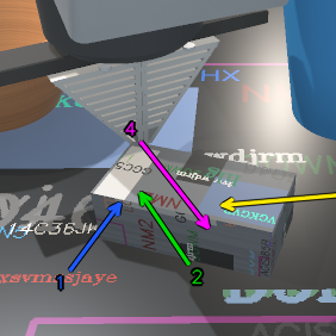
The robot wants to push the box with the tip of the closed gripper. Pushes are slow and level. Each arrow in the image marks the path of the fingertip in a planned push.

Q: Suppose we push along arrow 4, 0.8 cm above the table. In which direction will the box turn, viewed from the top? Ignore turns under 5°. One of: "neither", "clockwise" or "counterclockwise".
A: counterclockwise
